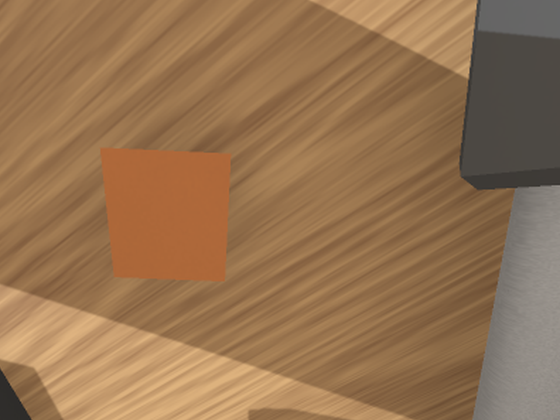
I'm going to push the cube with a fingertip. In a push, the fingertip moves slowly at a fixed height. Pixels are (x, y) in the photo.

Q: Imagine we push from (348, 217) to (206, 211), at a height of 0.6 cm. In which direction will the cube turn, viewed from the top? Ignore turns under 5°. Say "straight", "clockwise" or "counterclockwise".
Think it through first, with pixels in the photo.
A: In the photo, it goes mostly left.
The center of mass is at (174, 213). Projected to the push's height, it's at (177, 210).
The push's line passes through the center of mass.
Pushing left, through the center of mass, slides it with almost no turn.
Answer: straight
